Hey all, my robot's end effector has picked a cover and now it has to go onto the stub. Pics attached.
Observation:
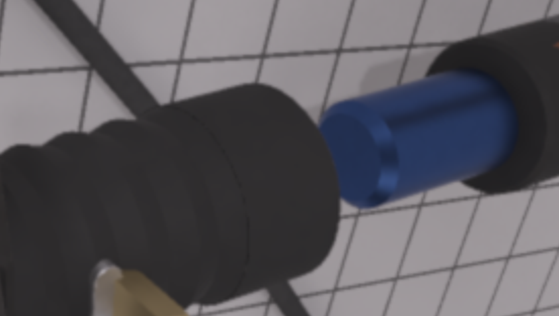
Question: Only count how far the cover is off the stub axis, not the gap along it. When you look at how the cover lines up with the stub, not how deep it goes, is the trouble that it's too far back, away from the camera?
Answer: No

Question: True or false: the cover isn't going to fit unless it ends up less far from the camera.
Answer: False
